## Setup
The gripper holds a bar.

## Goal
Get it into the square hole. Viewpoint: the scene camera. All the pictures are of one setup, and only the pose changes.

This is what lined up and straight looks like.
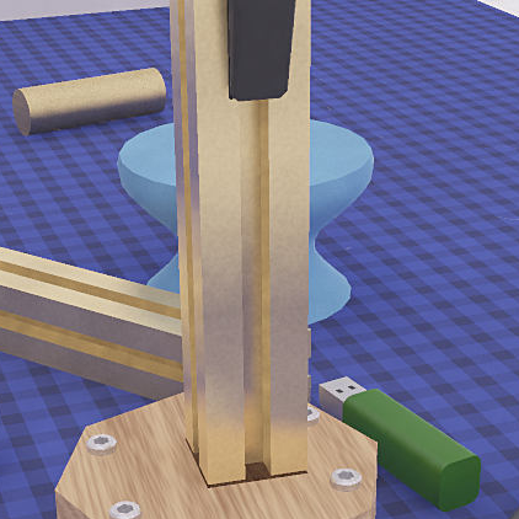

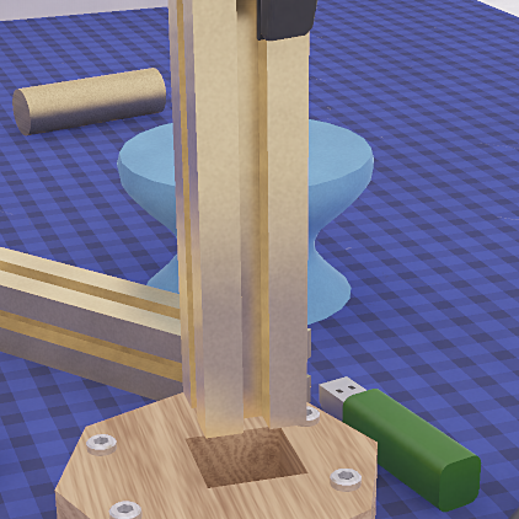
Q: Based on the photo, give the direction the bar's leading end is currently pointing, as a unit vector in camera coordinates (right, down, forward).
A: [0.01, 0.89, 0.45]

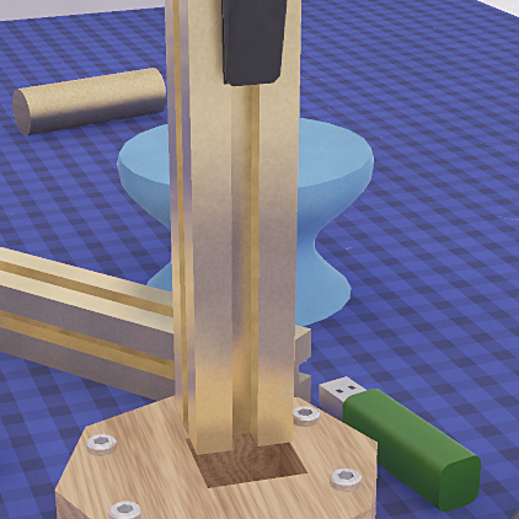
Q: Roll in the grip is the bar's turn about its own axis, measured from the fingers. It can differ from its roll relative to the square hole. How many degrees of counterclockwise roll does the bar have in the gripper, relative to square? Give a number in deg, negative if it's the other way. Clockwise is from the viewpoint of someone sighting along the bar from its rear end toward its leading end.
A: -1
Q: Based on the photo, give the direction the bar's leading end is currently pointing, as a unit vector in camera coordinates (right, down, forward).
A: [0.00, 0.88, 0.48]

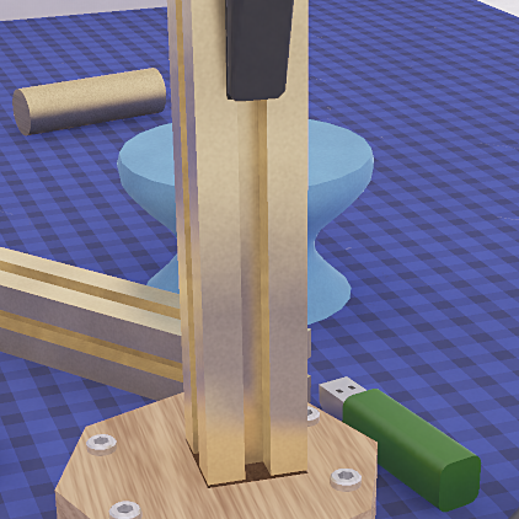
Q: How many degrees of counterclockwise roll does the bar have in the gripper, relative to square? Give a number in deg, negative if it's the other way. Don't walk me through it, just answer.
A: 0
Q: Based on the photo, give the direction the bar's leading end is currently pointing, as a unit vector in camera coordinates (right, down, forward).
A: [0.02, 0.89, 0.45]

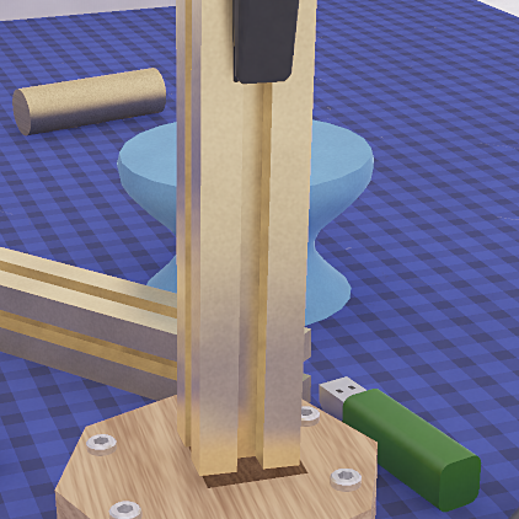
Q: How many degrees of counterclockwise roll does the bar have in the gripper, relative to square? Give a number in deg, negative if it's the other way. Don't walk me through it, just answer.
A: 0
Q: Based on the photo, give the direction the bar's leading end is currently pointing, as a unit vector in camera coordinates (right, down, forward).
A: [-0.02, 0.92, 0.40]

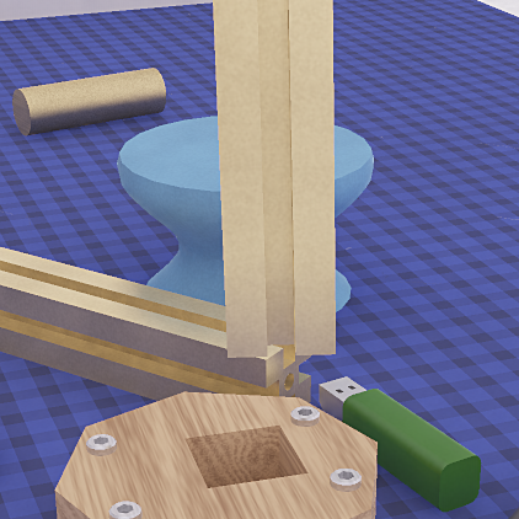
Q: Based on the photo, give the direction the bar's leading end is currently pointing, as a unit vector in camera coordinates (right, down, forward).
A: [0.03, 0.92, 0.39]

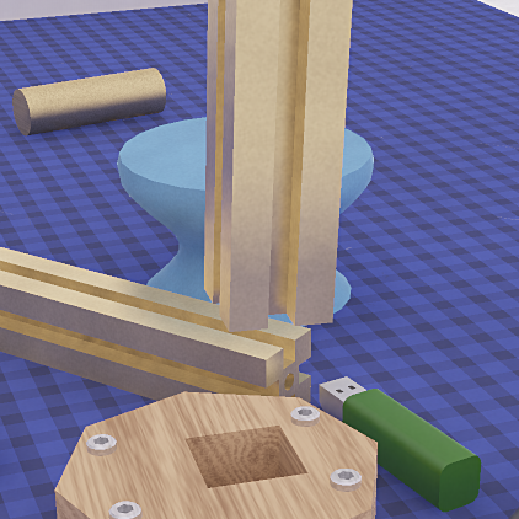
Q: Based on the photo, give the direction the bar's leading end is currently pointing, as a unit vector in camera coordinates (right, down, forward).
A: [-0.03, 0.89, 0.46]

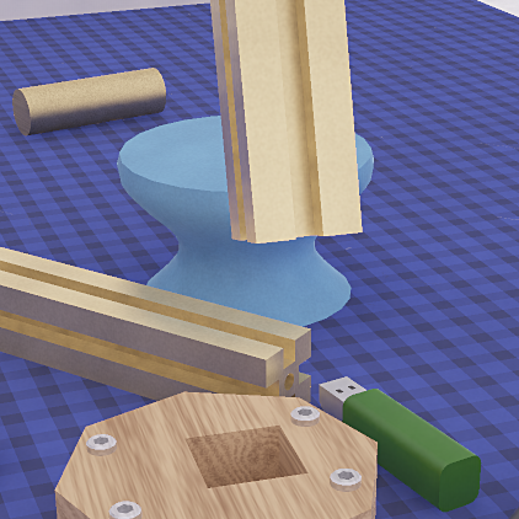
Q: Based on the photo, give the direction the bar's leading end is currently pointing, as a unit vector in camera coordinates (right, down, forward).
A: [0.09, 0.98, 0.16]
